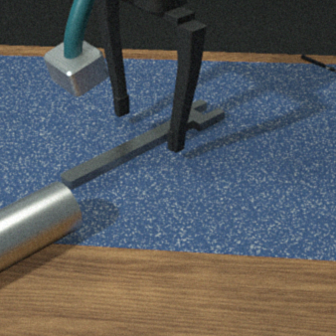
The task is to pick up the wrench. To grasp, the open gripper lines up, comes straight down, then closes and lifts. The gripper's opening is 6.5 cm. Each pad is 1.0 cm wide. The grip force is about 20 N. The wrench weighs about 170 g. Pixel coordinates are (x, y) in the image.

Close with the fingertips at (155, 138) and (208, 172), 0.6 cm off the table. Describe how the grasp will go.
A finger hits the wrench on the way in.
